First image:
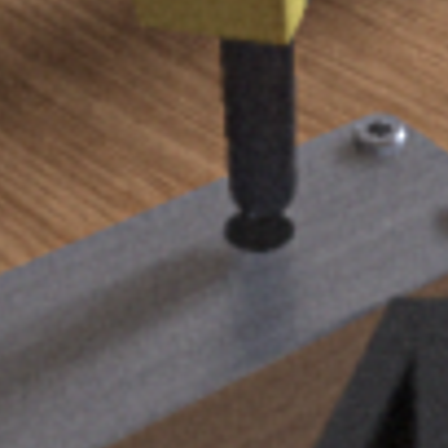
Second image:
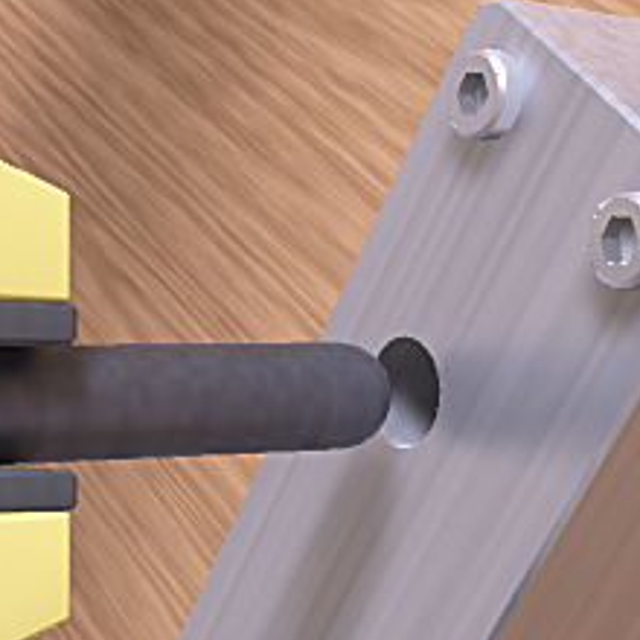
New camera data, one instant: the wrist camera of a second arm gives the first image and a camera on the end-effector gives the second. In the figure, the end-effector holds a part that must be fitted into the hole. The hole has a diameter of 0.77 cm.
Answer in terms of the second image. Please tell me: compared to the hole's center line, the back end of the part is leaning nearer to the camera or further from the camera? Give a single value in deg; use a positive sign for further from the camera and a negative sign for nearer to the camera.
1
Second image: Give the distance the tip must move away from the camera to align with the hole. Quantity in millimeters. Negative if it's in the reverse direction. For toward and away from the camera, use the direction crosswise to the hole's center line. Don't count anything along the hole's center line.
0.7
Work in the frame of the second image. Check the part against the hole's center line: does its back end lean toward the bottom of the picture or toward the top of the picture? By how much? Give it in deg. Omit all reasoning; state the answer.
Down, 1 degree
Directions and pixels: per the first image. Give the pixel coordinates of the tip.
(264, 211)
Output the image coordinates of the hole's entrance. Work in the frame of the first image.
(258, 229)
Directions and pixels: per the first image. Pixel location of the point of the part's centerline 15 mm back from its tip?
(258, 84)
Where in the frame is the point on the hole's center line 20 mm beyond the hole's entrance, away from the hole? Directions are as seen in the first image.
(257, 59)
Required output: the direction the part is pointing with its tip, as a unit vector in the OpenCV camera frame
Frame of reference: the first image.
[0.03, 0.69, 0.72]
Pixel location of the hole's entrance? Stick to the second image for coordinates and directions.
(403, 392)
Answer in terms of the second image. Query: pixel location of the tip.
(379, 394)
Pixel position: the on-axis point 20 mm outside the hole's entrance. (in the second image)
(155, 390)
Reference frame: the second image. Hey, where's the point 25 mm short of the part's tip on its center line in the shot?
(48, 403)
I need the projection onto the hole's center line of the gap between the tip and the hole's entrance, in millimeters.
2.6 mm
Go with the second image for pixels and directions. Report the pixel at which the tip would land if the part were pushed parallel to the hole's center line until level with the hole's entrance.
(409, 394)
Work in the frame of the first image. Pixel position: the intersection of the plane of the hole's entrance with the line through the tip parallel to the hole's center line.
(264, 231)
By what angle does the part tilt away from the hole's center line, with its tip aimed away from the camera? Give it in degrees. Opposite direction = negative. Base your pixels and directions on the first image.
1
